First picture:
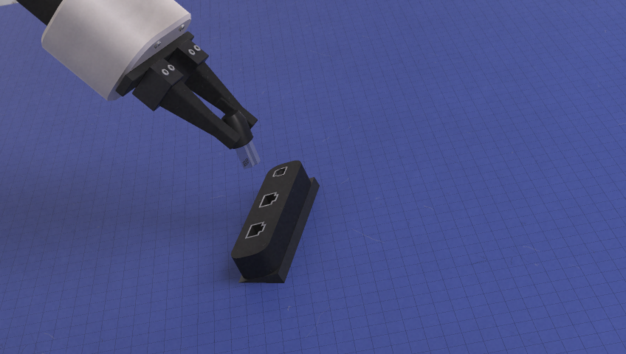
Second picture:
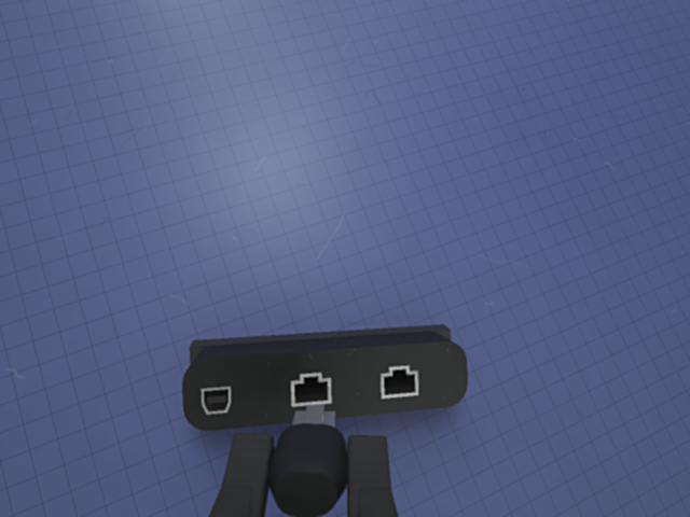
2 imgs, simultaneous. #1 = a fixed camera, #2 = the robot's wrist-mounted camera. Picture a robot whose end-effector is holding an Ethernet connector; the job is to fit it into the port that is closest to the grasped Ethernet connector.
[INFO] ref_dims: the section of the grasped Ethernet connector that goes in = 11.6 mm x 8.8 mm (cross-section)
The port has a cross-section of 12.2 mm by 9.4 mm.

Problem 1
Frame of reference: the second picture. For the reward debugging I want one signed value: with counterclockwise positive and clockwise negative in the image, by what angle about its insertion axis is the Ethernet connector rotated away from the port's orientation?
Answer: -3.0°

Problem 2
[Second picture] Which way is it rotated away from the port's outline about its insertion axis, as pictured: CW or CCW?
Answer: CW

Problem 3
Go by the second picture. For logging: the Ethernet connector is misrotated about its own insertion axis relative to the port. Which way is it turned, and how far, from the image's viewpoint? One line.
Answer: clockwise 3.0 degrees

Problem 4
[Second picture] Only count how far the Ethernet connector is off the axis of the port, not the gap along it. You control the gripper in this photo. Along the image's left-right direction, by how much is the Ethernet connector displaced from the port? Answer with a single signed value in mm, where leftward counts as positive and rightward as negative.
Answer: +1 mm

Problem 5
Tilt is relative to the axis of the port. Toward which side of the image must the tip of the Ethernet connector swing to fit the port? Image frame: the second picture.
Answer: Left

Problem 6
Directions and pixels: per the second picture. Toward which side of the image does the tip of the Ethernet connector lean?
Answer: Right

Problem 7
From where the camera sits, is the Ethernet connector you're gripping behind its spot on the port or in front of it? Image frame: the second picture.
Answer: In front

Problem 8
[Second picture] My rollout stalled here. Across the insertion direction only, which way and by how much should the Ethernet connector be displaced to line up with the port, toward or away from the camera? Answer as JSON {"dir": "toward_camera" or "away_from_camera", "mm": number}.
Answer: {"dir": "away_from_camera", "mm": 1}

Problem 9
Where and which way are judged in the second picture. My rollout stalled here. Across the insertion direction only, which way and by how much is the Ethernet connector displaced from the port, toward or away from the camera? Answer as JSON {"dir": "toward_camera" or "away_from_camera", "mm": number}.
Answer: {"dir": "toward_camera", "mm": 1}
